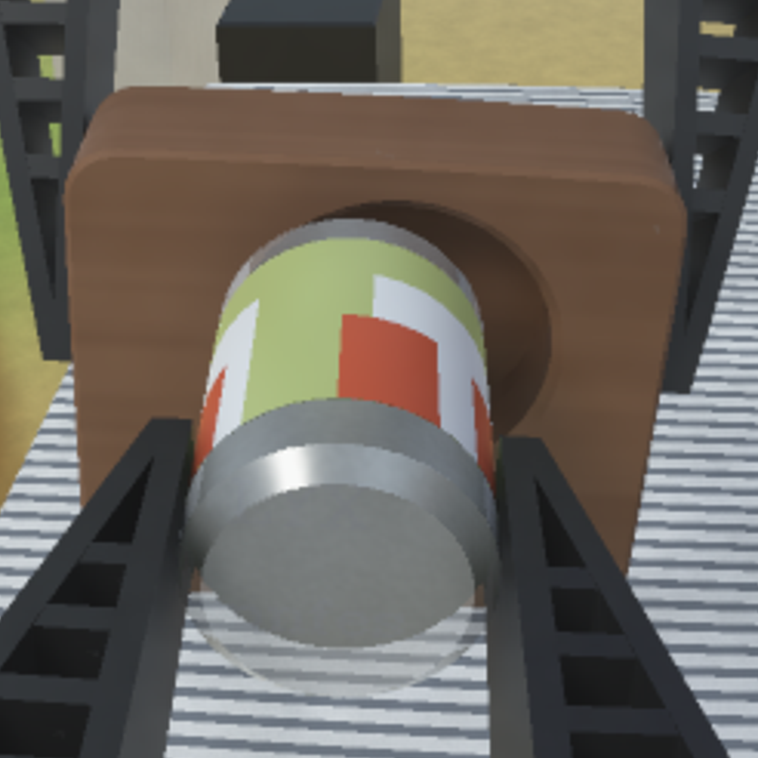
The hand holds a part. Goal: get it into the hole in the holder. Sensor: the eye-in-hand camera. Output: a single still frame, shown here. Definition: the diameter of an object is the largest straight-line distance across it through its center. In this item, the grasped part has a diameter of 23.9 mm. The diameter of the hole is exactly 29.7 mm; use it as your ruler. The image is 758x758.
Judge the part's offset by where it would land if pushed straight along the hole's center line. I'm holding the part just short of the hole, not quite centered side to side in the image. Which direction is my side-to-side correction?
Rightward.
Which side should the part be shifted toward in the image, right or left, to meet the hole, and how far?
Right, 4.3 mm
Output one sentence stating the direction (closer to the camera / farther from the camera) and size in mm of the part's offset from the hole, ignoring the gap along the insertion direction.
The part is 4.4 mm closer to the camera.
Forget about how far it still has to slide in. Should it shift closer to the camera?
No
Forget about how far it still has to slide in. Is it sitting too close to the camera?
Yes
